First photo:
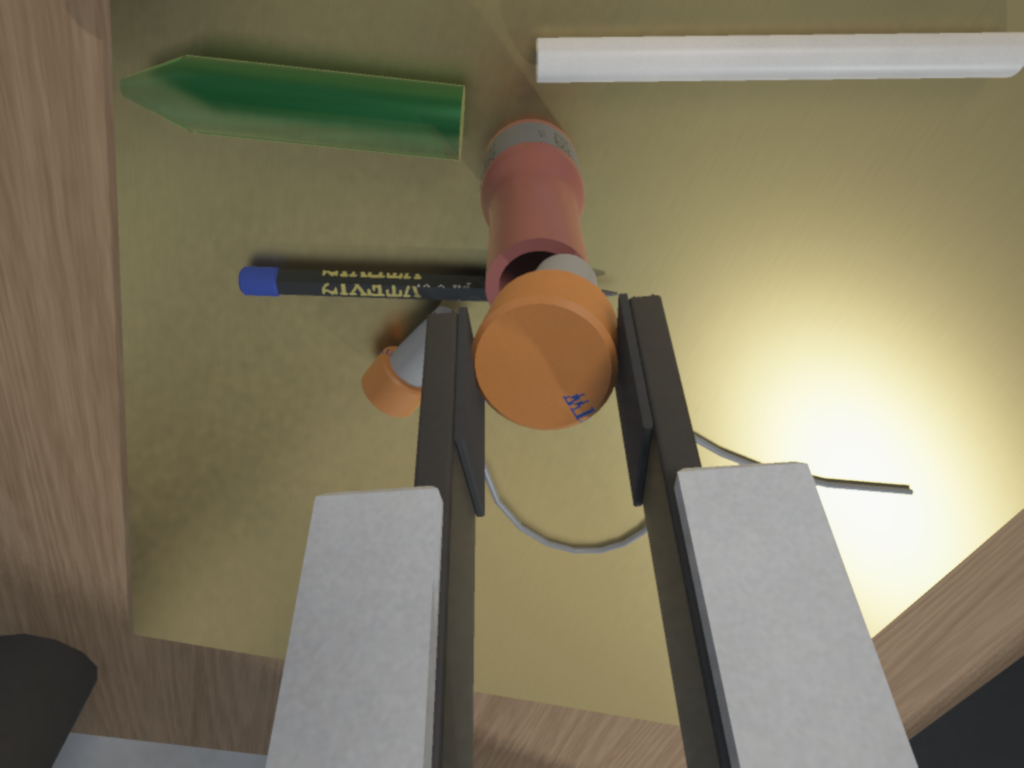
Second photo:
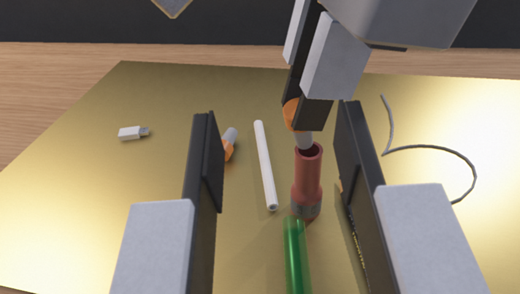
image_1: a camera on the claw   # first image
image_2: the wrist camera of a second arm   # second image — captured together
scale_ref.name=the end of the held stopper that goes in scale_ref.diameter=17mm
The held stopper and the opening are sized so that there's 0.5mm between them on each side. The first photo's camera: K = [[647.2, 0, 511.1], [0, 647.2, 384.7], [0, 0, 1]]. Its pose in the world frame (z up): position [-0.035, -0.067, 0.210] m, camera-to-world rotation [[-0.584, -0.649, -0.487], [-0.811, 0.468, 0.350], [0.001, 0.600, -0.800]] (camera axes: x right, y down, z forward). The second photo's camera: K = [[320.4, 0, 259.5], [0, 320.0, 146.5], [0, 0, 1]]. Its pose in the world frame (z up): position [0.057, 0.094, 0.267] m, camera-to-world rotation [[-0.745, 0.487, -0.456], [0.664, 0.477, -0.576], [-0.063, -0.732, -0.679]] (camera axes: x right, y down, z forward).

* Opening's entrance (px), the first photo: [538, 287]
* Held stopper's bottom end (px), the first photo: [564, 285]
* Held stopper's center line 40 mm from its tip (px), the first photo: [544, 361]
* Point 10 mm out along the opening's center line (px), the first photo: [540, 310]
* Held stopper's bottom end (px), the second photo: [304, 142]
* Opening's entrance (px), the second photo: [308, 149]
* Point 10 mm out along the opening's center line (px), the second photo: [309, 140]
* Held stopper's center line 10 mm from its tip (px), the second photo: [303, 135]
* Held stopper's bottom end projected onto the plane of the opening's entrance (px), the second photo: [304, 145]
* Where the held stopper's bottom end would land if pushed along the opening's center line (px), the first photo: [563, 277]

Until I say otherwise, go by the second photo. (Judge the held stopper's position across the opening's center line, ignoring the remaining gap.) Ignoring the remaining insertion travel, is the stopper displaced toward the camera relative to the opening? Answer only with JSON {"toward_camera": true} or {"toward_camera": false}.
{"toward_camera": false}

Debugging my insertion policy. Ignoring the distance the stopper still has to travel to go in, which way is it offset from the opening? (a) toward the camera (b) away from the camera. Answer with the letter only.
b

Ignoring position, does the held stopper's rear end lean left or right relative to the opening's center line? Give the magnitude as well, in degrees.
Left, 7°

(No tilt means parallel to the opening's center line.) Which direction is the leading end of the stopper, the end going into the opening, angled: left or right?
right

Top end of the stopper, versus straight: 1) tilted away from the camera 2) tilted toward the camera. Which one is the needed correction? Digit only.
1

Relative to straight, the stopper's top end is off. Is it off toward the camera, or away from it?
toward
